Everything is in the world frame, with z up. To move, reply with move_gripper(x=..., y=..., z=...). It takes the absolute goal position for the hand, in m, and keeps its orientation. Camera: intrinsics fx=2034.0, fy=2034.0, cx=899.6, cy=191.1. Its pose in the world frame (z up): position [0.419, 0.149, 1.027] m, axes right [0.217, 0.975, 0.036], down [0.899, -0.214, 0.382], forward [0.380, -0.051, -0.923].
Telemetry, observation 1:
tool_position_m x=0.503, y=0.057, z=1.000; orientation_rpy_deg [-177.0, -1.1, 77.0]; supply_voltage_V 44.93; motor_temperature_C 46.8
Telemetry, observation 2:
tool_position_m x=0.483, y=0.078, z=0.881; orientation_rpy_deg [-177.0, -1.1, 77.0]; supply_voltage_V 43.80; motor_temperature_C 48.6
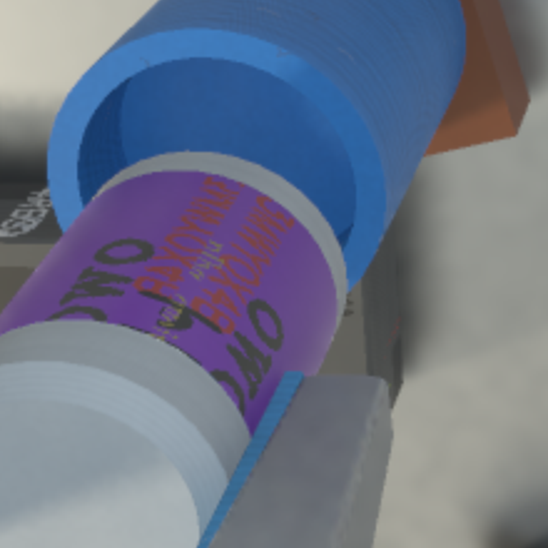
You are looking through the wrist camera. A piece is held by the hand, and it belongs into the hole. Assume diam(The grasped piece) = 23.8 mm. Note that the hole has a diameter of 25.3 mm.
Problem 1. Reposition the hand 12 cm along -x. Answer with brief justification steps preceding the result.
Now at x=0.483, y=0.078, z=0.881
Move by x=-0.120, y=0.000, z=0.000
x: 0.483 - 0.120 = 0.363
y: 0.078 + 0.000 = 0.078
z: 0.881 + 0.000 = 0.881
Answer: move_gripper(x=0.363, y=0.078, z=0.881)
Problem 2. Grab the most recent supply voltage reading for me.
43.80 V
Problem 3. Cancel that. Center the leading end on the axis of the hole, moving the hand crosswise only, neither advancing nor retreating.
move_gripper(x=0.478, y=0.078, z=0.881)
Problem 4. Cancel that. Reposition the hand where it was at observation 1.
move_gripper(x=0.503, y=0.057, z=1.000)
